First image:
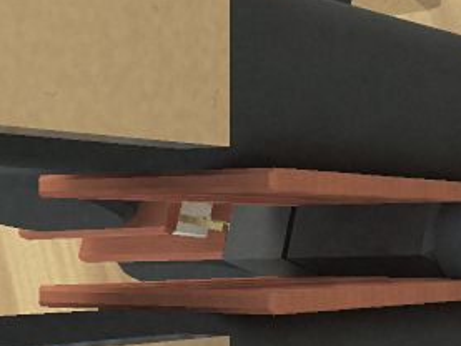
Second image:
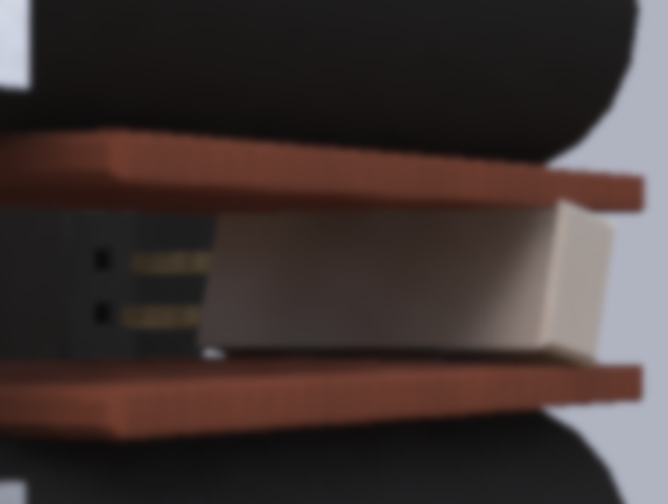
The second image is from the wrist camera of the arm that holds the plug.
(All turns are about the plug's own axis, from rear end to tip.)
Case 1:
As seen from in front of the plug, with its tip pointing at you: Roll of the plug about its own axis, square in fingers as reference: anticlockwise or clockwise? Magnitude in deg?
anticlockwise, 13 degrees
